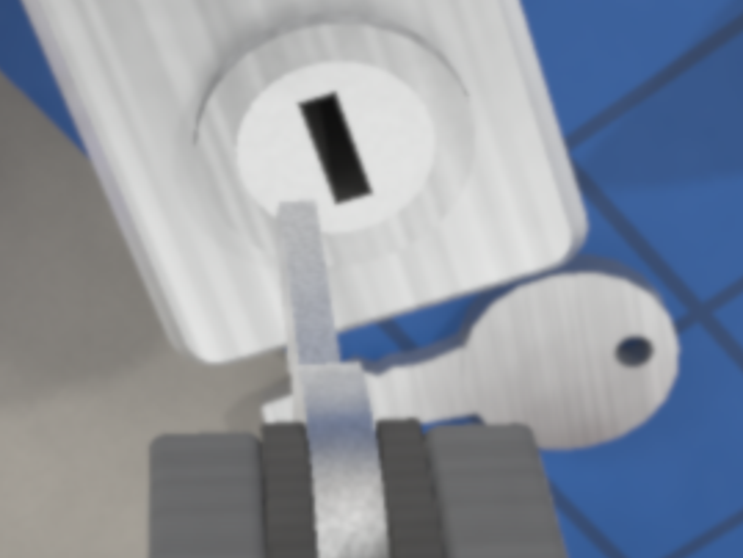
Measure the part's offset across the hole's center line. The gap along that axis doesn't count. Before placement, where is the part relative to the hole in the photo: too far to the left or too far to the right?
It's too far to the left.
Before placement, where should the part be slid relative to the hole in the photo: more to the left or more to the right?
It should be slid more to the right.
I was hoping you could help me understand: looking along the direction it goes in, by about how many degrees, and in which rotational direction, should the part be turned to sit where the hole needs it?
17° counterclockwise
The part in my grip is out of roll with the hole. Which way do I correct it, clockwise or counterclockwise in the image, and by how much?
Counterclockwise, by 17°.
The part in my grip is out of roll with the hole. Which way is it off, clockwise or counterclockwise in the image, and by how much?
Clockwise, by 17°.
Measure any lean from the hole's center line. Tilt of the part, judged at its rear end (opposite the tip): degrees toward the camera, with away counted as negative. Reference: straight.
-3°
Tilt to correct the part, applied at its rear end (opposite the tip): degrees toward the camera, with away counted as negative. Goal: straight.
3°
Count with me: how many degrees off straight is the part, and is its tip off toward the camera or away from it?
3 degrees, toward the camera.
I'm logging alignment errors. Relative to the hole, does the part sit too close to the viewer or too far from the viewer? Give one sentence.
It sits too close to the viewer.
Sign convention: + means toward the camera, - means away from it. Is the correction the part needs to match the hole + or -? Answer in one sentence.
The correction is -.
